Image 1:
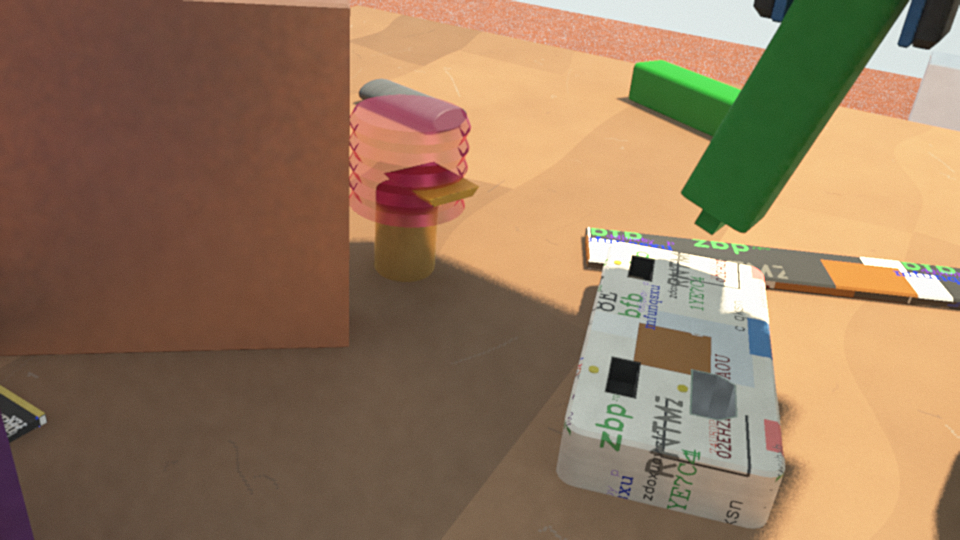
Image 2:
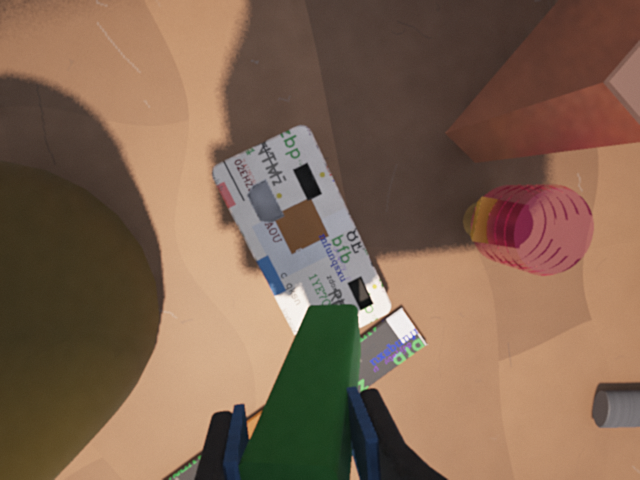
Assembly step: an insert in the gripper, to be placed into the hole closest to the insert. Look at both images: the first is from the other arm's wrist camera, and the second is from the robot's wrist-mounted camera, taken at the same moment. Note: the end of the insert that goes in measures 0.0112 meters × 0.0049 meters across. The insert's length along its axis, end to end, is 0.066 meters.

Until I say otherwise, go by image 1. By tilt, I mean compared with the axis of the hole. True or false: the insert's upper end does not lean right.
false

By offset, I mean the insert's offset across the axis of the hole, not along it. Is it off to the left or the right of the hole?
right

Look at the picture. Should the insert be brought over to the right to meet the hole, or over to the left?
left

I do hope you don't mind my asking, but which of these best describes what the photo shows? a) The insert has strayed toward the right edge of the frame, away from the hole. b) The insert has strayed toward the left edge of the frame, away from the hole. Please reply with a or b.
a

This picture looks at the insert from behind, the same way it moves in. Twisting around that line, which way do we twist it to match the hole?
Counterclockwise.

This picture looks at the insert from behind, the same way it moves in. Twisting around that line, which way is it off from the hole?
Clockwise.

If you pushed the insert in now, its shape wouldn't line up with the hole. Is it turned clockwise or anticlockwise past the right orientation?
It's turned clockwise past it.
